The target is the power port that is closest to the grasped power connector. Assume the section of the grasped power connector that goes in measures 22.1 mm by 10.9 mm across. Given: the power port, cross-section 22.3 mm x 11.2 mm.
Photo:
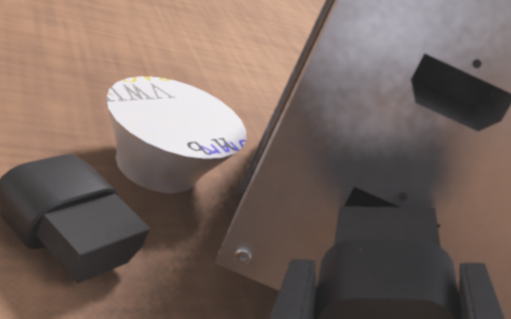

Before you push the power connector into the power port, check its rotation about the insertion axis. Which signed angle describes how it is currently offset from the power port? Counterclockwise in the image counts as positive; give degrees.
+26°
